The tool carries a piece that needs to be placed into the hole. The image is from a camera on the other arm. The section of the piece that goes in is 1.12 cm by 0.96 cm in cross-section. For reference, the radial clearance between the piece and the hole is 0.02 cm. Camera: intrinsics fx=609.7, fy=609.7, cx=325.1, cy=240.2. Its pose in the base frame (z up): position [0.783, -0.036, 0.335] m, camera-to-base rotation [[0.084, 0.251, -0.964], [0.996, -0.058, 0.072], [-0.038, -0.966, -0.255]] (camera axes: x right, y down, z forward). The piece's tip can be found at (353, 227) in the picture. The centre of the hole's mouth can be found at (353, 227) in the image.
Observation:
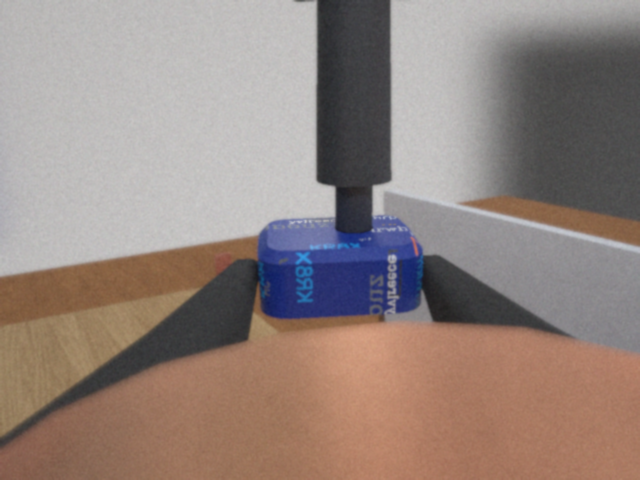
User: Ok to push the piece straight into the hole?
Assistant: Yes. It's lined up and straight, so push it straight in.

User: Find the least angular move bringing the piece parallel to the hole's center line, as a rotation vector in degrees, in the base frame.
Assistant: [0, 0, 0]

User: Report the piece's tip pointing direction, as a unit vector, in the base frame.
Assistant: [-0.08, -0.02, -1.00]

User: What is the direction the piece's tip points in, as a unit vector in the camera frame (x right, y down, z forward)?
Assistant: [0.02, 0.94, 0.33]

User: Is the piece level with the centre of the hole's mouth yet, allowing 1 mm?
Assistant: yes

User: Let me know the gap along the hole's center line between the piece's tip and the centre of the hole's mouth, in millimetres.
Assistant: 0 mm

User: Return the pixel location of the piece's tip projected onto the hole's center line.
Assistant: (353, 227)

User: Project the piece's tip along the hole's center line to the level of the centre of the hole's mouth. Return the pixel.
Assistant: (353, 227)

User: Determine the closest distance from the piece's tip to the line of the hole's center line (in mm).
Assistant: 0 mm
